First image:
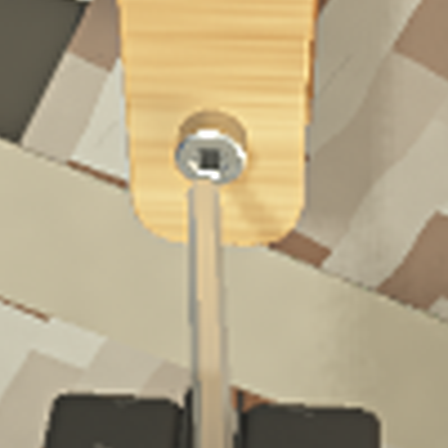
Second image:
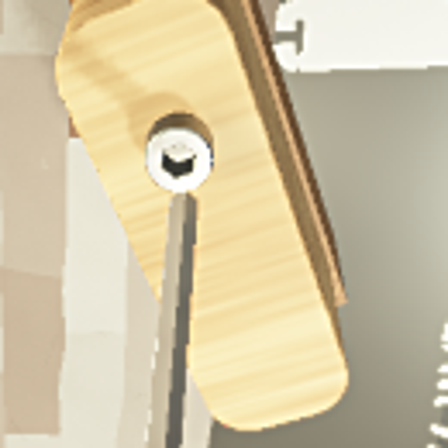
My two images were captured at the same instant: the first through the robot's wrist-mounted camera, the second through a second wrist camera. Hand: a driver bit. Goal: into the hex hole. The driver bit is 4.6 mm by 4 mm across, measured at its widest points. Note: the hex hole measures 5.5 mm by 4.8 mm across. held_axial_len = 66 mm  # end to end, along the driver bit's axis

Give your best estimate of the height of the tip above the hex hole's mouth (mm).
9
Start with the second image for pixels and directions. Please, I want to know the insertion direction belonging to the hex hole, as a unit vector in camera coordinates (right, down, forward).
[0.03, -0.66, 0.75]
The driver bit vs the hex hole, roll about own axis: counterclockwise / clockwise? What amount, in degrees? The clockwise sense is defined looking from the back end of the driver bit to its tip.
Unclear from this view: probably between 5 deg clockwise and 23 deg counterclockwise. A closer look or another angle would help.
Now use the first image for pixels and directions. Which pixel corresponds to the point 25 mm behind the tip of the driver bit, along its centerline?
(207, 292)
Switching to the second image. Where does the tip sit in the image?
(183, 202)
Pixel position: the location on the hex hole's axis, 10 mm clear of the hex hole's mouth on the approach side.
(177, 192)
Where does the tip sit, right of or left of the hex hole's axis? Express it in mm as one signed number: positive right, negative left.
1
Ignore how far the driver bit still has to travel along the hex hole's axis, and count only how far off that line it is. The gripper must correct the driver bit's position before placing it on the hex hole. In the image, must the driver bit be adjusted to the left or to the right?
To the left
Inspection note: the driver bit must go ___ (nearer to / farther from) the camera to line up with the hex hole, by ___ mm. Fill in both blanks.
Nearer to, 2 mm
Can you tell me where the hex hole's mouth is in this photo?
(178, 161)
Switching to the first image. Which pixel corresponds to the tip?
(203, 191)
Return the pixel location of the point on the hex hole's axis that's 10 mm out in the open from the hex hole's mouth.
(204, 206)
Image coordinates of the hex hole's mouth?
(209, 161)
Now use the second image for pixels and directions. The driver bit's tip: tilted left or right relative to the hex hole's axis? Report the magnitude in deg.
1 deg right
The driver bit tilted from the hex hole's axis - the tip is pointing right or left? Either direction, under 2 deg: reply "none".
none
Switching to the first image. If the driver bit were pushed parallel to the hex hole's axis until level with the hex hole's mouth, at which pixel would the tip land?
(208, 150)
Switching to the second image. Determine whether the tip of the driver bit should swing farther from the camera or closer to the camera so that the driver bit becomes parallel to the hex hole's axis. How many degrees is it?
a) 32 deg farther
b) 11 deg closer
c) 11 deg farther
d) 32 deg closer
c
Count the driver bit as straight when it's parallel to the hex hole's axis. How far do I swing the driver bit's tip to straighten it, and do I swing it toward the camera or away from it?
11°, away from the camera
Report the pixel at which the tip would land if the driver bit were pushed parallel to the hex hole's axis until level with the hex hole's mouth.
(184, 173)
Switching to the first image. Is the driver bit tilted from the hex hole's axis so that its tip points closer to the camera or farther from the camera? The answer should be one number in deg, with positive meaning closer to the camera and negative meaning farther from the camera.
-10
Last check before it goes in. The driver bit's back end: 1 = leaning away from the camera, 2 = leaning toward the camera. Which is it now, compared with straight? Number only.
2
